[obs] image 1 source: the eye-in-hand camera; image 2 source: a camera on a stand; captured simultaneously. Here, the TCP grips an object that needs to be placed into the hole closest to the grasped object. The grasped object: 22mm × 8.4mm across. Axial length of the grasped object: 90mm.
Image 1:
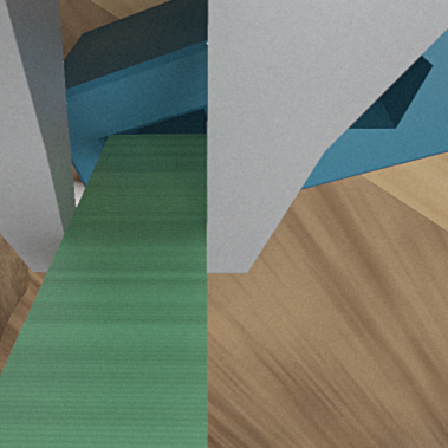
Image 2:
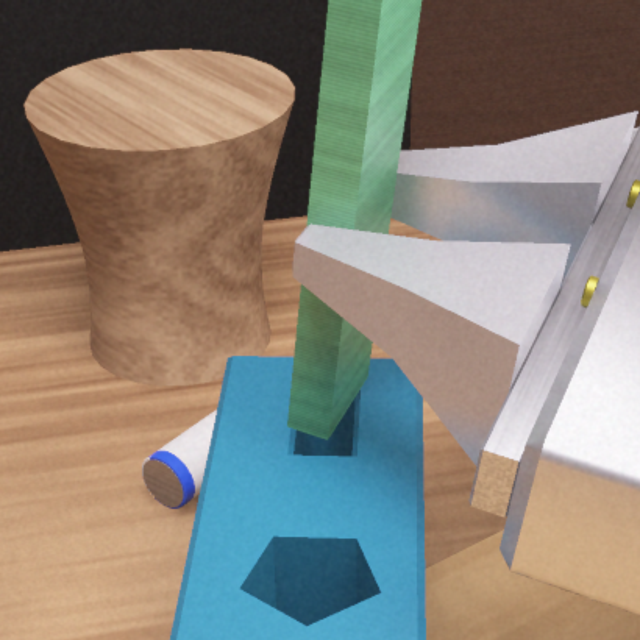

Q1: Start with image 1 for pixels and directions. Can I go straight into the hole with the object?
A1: Not yet. Tilt the object's back end 8° away from the viewer, pivoting on its tip. Roll it 18° anticlockwise, as seen from its back end. Then push it straight in.
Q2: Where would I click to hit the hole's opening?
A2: [161, 147]
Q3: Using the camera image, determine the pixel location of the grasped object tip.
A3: [158, 152]
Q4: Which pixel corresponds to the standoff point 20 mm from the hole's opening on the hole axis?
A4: [151, 192]
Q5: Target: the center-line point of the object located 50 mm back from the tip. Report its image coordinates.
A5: [134, 271]
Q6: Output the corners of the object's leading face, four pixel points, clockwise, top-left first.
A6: [109, 134], [206, 134], [206, 169], [112, 169]
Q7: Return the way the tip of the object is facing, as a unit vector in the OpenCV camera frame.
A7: [0.03, -0.55, 0.84]
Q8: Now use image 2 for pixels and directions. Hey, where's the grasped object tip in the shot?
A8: [328, 401]
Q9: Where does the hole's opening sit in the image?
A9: [325, 415]
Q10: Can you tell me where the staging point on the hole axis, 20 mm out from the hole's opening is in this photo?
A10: [324, 328]
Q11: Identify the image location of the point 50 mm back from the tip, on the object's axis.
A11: [356, 174]
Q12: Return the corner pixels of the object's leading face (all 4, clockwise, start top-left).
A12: [329, 365], [367, 377], [327, 440], [287, 426]
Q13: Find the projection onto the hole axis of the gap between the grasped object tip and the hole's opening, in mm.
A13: 3.4 mm
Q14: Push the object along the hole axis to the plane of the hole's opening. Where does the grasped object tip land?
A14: [328, 415]
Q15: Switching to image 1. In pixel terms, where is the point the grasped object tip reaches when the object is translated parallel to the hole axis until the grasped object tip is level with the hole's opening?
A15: [160, 145]
